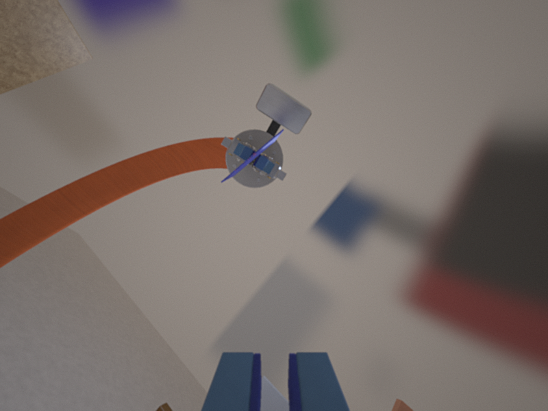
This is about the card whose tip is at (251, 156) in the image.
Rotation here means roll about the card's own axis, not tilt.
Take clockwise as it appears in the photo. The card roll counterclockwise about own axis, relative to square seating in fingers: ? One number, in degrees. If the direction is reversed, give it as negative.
-20

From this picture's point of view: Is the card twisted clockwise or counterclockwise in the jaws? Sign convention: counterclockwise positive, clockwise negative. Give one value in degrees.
-20

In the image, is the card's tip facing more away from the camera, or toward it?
Toward
